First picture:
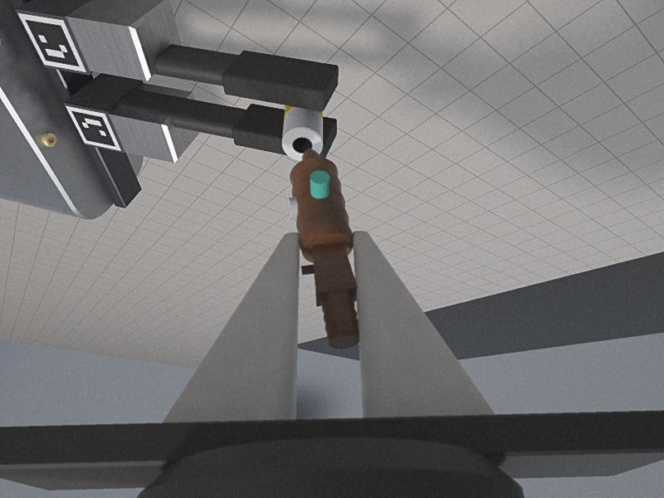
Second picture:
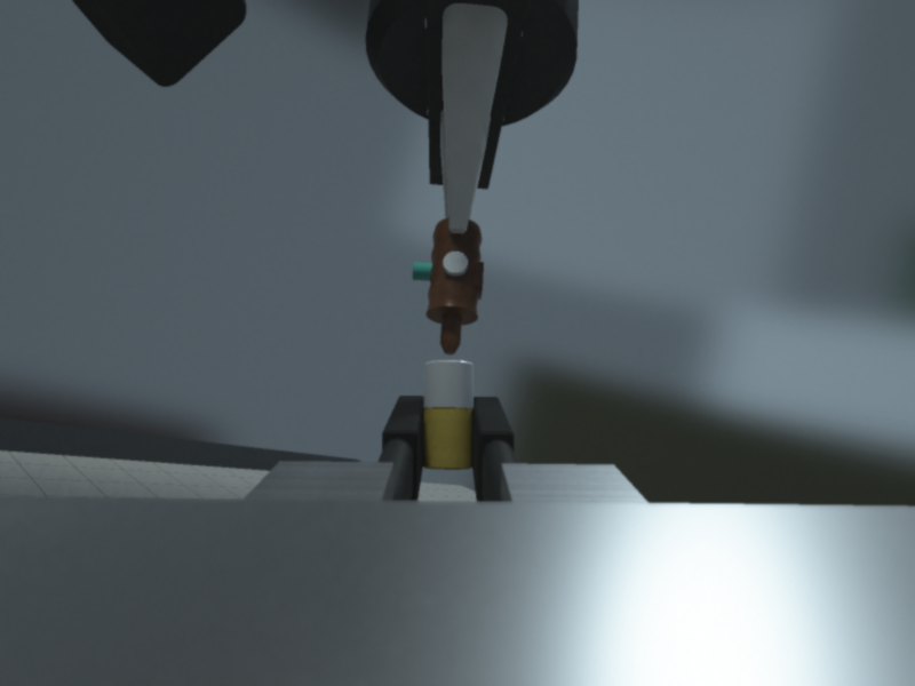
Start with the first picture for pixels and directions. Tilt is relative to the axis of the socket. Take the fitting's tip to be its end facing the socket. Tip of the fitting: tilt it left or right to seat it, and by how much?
Right by 8.1°
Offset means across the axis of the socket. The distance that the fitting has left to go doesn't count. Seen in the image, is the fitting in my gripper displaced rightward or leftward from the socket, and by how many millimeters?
Rightward, 2 mm
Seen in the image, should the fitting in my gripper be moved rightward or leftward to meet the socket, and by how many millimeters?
Leftward, 2 mm
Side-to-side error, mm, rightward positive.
2 mm
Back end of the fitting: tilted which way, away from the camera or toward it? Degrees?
Away from the camera, 2.4°
